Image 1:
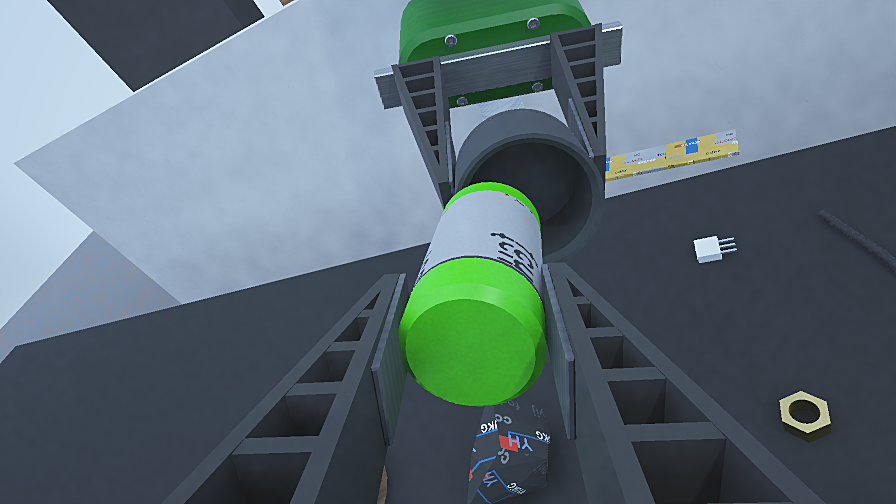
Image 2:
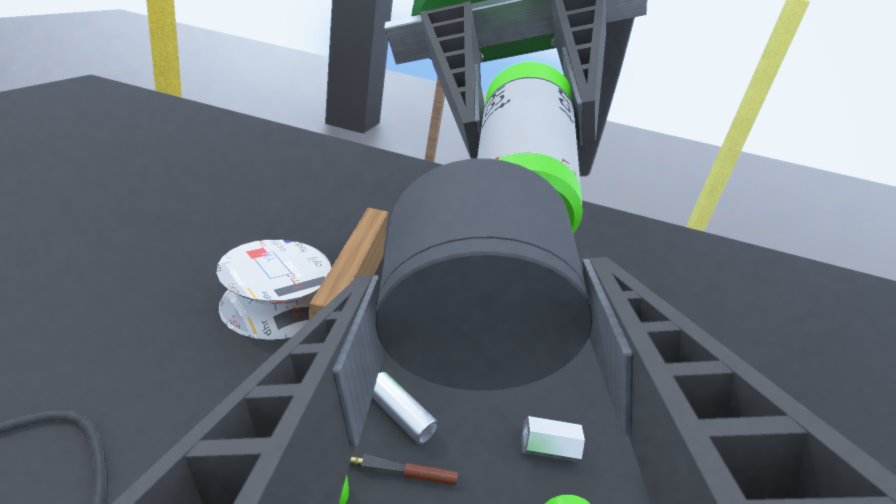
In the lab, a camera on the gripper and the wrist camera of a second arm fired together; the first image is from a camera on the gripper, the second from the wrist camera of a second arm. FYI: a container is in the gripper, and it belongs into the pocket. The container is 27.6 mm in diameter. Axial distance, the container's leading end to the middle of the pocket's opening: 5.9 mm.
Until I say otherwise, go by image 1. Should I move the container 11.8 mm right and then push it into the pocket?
No. Swing the container's tail end 6.1° right and 3.0° farther from the camera, pivoting on its leading end. Then make that move, and push it straight in.
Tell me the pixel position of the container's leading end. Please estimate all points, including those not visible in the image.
(490,226)
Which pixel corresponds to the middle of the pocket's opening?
(528,206)
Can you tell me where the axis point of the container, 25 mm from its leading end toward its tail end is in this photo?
(483,268)
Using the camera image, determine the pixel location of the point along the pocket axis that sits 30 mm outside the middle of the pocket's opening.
(543,256)
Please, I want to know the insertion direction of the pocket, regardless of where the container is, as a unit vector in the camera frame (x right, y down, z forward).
[0.04, -0.45, 0.89]
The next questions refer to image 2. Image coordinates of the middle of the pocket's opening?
(478,233)
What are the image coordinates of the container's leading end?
(525,219)
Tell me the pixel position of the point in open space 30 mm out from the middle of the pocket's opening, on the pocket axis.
(475,164)
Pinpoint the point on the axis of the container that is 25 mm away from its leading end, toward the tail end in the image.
(526,159)
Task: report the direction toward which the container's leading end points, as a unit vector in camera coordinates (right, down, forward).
[-0.13, 0.70, -0.70]
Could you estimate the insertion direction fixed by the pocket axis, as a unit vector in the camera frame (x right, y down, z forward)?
[-0.03, 0.66, -0.75]
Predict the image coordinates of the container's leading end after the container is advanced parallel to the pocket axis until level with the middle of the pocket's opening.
(527,234)
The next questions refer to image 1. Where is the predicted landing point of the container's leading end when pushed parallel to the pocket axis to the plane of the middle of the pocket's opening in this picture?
(489,218)
